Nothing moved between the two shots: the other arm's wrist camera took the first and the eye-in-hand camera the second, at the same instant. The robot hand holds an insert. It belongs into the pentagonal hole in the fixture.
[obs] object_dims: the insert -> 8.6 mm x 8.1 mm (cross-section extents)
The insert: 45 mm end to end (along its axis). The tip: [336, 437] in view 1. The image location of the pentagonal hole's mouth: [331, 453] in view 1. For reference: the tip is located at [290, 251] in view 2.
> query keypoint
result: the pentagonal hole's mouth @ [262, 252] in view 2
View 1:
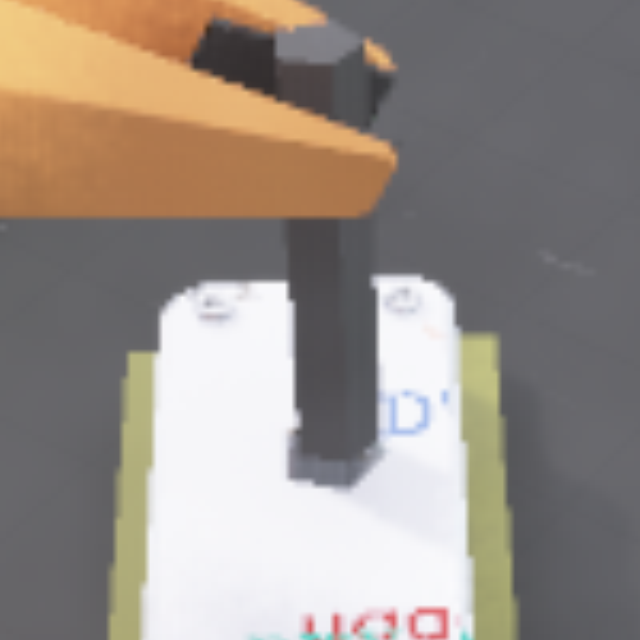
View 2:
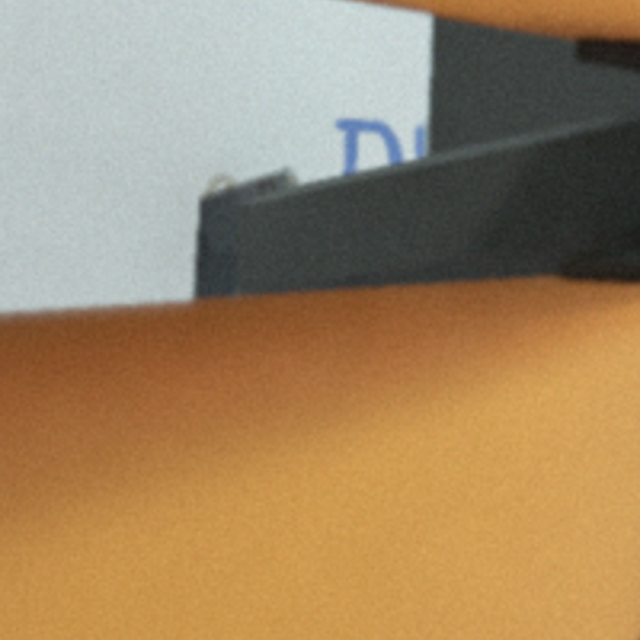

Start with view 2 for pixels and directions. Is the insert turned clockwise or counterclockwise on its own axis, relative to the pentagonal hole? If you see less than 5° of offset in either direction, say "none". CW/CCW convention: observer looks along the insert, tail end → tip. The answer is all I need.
none
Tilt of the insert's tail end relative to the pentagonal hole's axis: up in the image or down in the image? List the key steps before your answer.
Tip at [290, 251]
20 mm back along its center line: [515, 208]
If it were straight, that would be at [518, 252]
The difference has a component of 44.0 px up in the image
At about 18.13 px/mm, that's 44.0 / 18.13 = 2.4 mm
Its tail end leans asin(2.4 / 20) = 7° that way, so its tip points down in the image
=> Up
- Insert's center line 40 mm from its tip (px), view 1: [318, 85]
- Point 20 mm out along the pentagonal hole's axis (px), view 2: [485, 253]
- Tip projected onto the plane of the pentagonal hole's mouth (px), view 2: [269, 250]
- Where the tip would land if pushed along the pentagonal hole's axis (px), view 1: [336, 453]
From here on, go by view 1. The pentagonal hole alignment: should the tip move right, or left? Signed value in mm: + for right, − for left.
-0.5
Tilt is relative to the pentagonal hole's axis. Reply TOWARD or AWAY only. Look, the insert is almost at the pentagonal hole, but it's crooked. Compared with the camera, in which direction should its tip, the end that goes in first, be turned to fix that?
AWAY
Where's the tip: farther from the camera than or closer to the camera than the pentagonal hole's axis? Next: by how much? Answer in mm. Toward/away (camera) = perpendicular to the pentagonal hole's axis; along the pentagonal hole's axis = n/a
Farther, 0.1 mm
